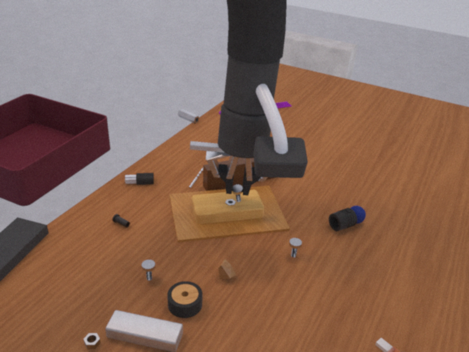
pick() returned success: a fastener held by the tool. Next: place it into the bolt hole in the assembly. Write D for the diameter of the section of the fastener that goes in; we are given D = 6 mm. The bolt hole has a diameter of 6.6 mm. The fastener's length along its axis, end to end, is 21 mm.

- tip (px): x=238, y=200
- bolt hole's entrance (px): x=230, y=202
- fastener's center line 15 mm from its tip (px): x=237, y=192
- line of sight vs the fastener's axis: 44 deg
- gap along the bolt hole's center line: 2.7 mm
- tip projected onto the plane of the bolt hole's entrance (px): x=238, y=202
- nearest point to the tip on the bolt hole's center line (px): x=230, y=200
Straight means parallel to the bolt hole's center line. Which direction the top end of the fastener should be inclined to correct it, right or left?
It should be inclined to the right.
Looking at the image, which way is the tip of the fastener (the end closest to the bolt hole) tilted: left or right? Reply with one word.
right
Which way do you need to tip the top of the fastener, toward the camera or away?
away
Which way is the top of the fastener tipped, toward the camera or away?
toward
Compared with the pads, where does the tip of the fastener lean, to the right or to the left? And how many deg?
13 deg right
